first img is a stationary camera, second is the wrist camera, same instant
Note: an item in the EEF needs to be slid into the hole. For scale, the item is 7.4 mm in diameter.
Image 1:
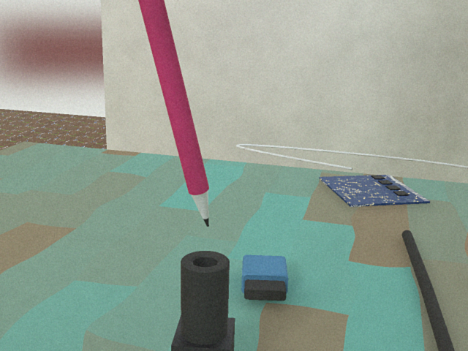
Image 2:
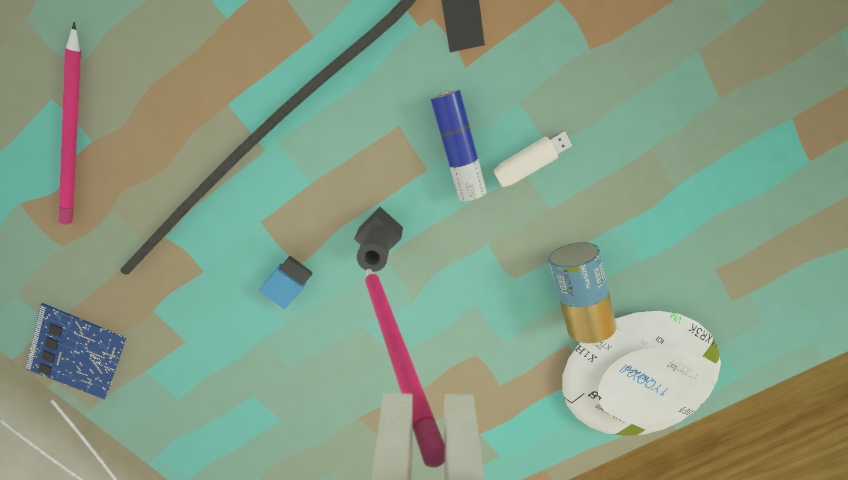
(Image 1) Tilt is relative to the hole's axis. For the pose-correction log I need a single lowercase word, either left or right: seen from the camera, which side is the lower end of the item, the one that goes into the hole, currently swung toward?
right

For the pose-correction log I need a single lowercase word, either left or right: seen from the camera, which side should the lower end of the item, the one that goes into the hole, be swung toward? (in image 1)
left

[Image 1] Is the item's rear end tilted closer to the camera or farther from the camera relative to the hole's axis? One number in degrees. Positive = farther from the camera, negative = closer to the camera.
-10

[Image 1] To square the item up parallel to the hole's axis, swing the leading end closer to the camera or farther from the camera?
Closer

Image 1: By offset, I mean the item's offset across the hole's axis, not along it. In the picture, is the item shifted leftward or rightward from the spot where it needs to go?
It's shifted rightward.

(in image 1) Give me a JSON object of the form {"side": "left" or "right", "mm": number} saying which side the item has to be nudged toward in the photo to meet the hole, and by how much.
{"side": "left", "mm": 0.8}
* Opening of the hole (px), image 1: (205, 260)
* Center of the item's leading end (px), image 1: (207, 226)
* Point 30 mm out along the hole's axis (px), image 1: (206, 182)
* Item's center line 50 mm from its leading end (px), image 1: (175, 95)
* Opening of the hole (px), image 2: (371, 258)
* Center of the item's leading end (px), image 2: (367, 267)
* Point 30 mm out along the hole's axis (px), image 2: (364, 282)
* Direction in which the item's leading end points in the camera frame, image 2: [-0.27, -0.36, 0.89]
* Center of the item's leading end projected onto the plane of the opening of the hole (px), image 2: (370, 257)
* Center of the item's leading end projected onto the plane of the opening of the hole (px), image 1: (207, 260)
